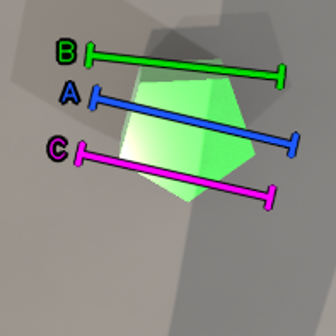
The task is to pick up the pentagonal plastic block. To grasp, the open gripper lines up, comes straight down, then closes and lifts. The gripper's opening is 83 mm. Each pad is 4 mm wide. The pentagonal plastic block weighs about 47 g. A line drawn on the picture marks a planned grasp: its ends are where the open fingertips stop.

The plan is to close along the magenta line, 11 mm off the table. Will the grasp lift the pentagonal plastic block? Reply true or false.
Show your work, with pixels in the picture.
Open fingertips: [80, 153] and [270, 197]
Way in: clear.
The fingers overlap it by 17 mm from their tips.
They only catch its edge, so the first finger pushes it aside.
Answer: false
